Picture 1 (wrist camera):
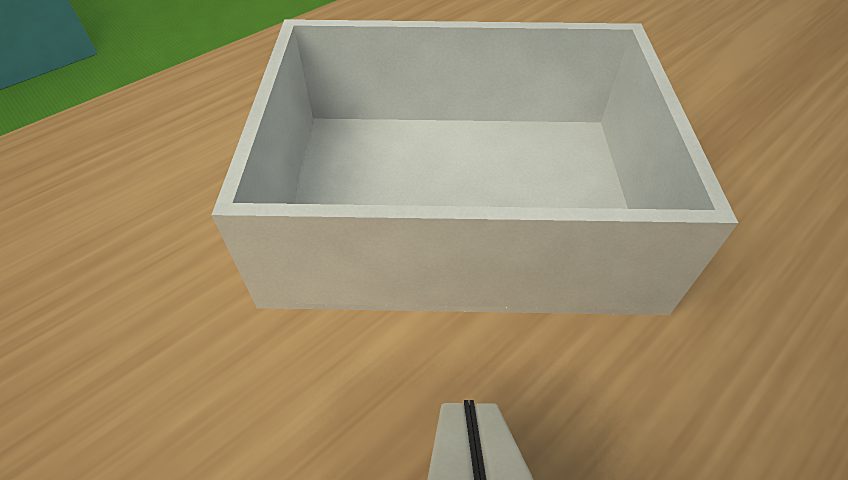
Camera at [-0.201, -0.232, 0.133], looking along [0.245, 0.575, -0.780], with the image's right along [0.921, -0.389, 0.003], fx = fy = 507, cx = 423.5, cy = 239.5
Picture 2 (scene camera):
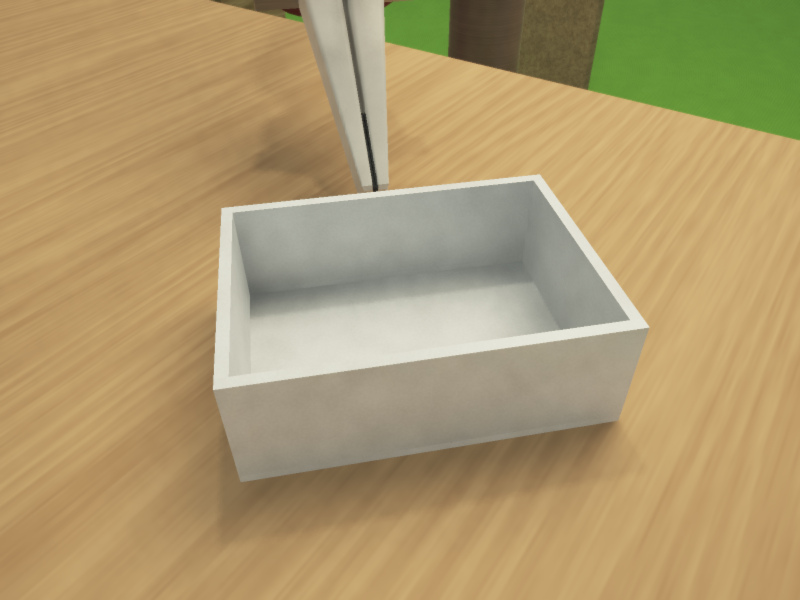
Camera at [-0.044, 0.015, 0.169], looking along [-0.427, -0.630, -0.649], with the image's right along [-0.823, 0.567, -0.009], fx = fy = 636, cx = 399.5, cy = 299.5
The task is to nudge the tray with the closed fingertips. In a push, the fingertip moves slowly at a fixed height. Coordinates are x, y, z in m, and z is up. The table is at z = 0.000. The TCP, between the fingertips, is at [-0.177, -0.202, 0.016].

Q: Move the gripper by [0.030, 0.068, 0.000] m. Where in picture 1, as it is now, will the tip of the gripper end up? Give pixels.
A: [459, 194]

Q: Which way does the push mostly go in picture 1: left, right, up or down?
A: up

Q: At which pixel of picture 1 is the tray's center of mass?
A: [461, 169]

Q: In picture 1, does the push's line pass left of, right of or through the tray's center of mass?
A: Through it

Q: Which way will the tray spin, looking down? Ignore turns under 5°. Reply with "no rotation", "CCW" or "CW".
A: no rotation

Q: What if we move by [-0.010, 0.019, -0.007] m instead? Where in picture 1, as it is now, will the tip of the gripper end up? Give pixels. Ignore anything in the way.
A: [396, 387]
